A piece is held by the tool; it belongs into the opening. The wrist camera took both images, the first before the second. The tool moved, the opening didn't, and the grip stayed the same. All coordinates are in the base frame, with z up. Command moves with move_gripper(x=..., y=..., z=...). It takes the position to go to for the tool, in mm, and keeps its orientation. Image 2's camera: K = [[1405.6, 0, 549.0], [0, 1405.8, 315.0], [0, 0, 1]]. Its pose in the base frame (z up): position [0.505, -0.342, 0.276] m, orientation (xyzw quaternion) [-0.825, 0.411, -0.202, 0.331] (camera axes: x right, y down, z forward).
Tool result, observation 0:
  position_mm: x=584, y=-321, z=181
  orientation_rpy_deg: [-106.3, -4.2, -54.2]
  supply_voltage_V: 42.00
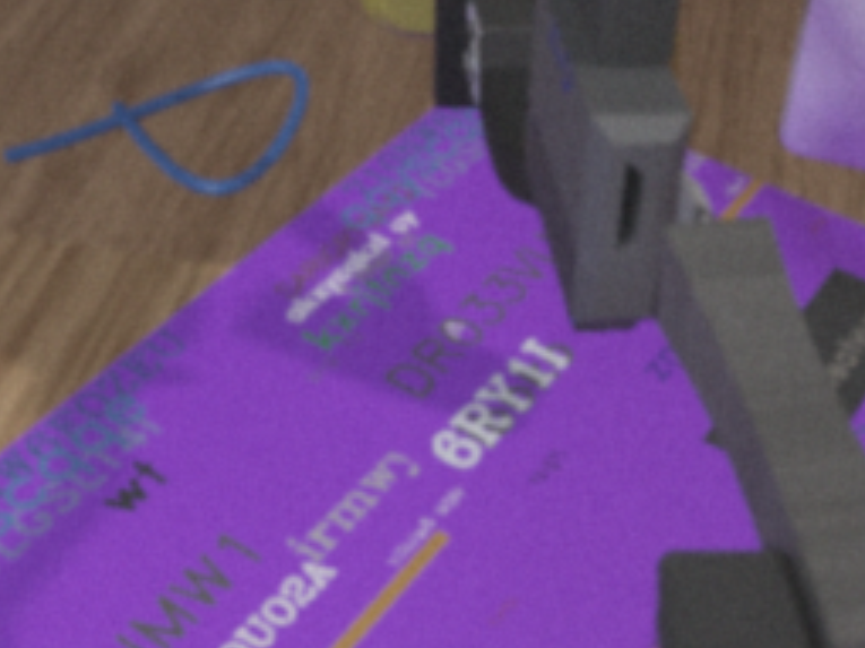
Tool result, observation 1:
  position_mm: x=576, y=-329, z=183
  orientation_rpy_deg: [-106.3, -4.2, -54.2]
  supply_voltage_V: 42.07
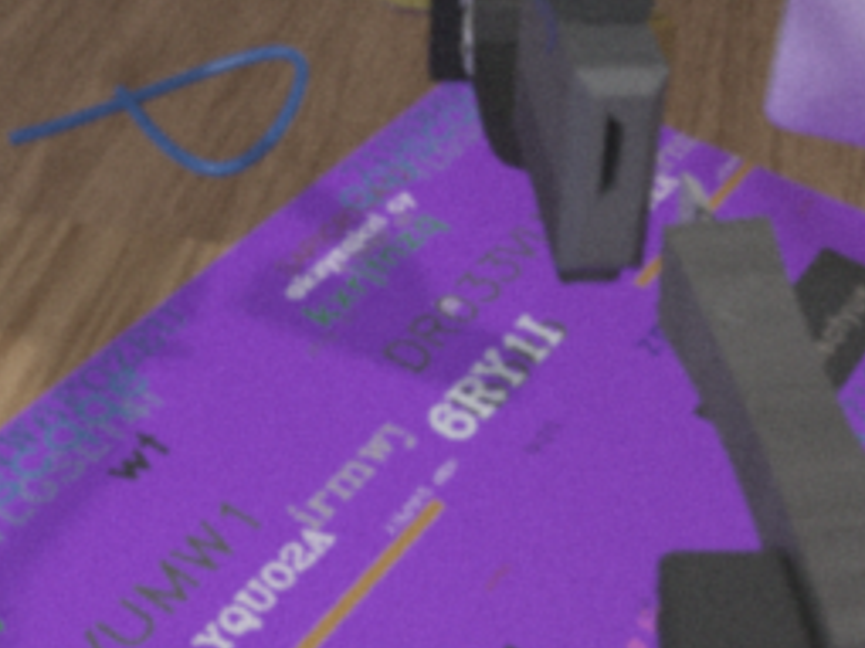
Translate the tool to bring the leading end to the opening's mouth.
move_gripper(x=586, y=-313, z=177)
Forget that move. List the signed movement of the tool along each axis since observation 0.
x=-8, y=-8, z=2
